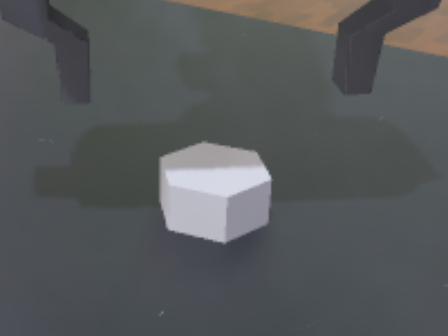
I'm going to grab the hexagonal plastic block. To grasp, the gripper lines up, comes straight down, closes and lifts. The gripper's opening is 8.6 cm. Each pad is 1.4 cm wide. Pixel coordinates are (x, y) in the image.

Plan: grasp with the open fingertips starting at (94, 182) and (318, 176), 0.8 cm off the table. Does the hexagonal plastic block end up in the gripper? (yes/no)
yes
